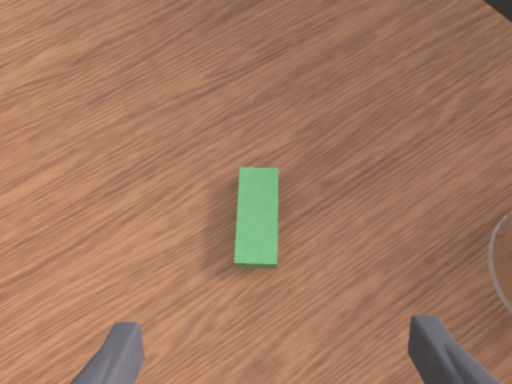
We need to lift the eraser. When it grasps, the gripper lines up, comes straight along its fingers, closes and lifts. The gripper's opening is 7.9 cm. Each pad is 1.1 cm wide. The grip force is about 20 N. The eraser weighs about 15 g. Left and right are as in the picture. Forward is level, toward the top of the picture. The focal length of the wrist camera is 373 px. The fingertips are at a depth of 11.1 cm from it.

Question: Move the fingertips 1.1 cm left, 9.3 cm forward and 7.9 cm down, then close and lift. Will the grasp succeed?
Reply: No.

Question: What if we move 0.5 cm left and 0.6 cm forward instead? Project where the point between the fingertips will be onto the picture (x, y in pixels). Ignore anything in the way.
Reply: (258, 315)
